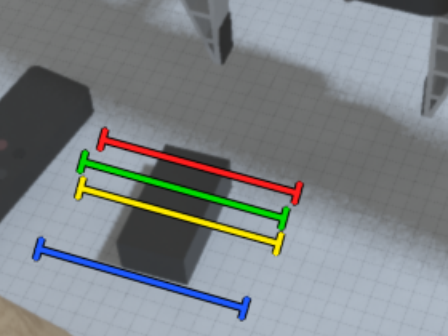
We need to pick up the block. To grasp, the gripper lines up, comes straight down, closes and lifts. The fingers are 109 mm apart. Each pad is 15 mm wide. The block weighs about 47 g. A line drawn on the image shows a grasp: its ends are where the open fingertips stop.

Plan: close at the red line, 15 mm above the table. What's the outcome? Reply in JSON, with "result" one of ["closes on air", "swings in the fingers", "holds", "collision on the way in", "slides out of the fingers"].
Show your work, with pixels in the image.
Open fingertips: [102, 139] and [297, 193]
Way in: clear.
The fingers overlap it by 7 mm from their tips.
Width at the pads: 35 mm
Once gripped, the pads press on it head-on.
Weight: about 47 g
Center of mass: [176, 213], 29 mm horizontally from the middle of where it's gripped
The pads can hold that.
Answer: {"result": "holds"}
